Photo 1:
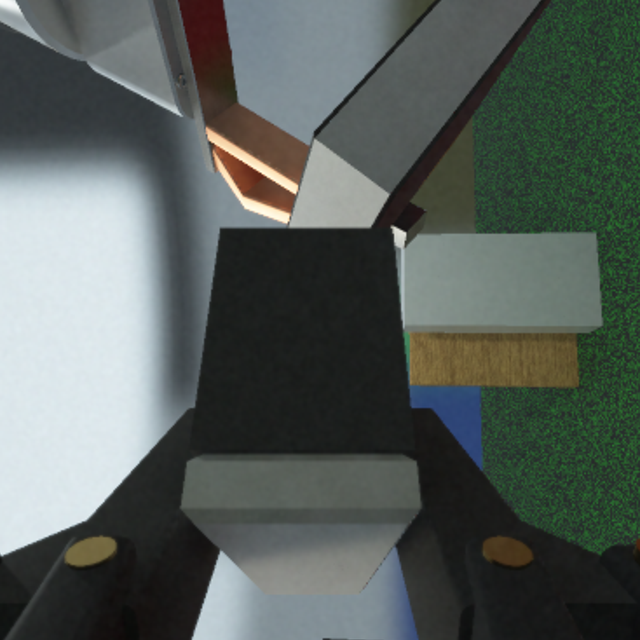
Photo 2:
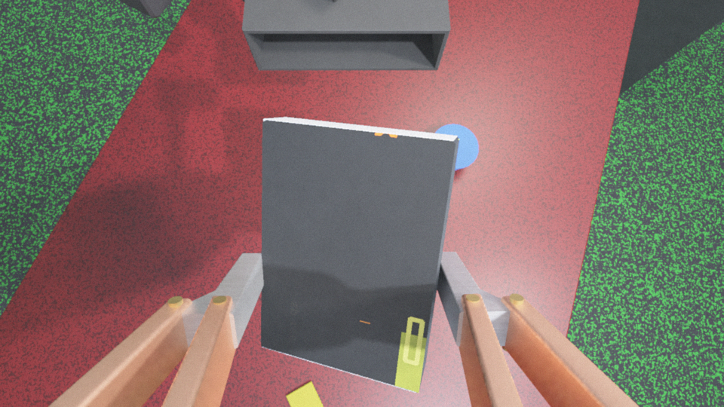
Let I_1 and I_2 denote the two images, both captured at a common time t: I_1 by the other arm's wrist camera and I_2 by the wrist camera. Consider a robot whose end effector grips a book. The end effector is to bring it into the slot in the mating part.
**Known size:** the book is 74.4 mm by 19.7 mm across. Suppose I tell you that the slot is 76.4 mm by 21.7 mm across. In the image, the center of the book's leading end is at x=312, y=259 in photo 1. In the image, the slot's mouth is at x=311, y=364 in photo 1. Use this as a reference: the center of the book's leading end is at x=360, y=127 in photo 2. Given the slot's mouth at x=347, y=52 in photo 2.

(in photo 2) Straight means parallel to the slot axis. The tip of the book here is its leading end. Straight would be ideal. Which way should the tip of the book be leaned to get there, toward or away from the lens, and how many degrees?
Away from the lens, 33°
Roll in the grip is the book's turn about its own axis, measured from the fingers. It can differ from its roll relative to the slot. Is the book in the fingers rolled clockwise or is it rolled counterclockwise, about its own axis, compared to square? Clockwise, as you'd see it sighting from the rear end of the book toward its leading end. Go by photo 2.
counterclockwise
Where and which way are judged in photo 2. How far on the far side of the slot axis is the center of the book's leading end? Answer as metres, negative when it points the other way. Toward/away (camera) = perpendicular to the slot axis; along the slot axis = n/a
-0.0002
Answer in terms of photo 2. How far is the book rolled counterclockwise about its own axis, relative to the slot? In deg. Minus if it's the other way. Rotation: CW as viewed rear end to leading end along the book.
17
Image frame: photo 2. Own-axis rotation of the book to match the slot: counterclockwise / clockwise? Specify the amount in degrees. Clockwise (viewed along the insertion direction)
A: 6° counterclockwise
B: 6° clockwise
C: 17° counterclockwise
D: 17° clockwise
D
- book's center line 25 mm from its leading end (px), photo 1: x=361, y=198
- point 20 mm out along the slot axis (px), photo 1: x=312, y=291
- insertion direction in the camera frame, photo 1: [0.00, 0.87, -0.49]
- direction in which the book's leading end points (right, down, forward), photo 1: [-0.55, 0.77, -0.34]
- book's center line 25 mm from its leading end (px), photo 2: x=355, y=189
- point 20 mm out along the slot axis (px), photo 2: x=347, y=94
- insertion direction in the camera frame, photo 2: [-0.01, -0.96, 0.29]
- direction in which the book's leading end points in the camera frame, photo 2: [0.08, -0.96, -0.28]
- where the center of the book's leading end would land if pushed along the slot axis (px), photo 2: x=360, y=51
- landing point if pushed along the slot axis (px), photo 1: x=311, y=375
